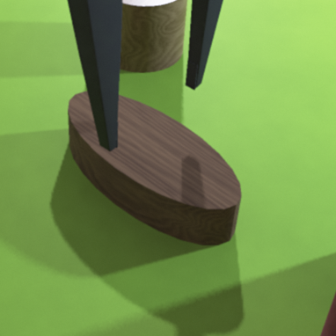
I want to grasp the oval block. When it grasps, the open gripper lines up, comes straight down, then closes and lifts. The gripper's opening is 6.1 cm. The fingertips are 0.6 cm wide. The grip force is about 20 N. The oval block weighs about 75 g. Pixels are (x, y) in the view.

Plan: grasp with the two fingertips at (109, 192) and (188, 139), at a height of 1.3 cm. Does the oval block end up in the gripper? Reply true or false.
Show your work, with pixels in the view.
Way in: clear.
The fingers overlap it by 1.4 cm from their tips.
Width at the pads: 4.9 cm
Once gripped, the pads press on it head-on.
Weight: about 75 g
Center of mass: (148, 163), 0.1 cm horizontally from the middle of where it's gripped
The pads can hold that.
Answer: true
